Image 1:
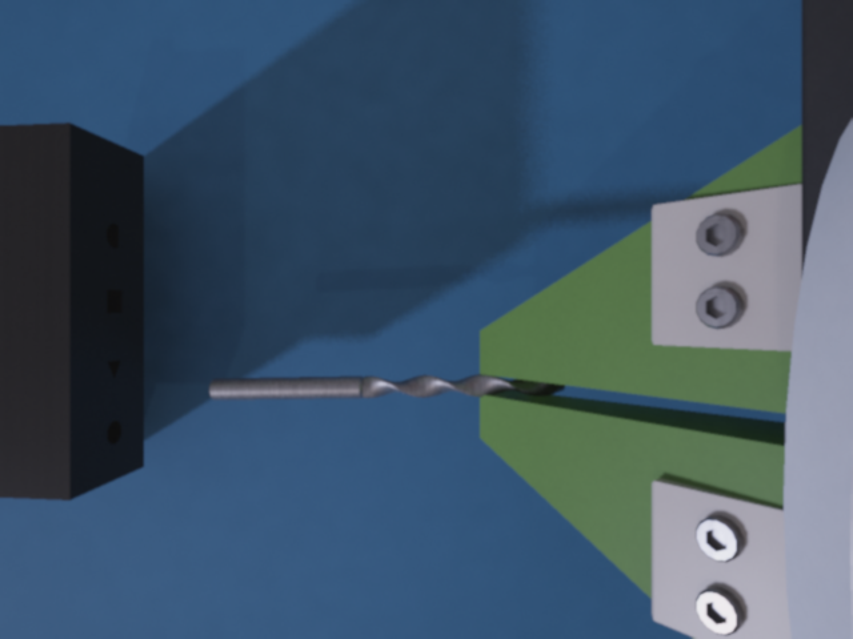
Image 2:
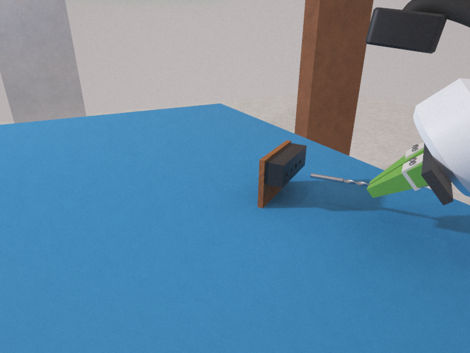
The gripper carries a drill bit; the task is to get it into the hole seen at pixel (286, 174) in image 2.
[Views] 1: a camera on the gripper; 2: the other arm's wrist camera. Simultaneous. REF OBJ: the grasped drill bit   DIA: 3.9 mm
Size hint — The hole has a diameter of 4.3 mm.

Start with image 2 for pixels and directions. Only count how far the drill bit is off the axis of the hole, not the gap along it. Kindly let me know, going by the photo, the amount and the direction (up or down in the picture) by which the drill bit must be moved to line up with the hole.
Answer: Down, 3.8 mm
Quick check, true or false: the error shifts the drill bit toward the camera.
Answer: False
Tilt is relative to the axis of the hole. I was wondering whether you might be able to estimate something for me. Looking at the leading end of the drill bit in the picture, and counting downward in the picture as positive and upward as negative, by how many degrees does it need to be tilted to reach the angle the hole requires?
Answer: -1.9°
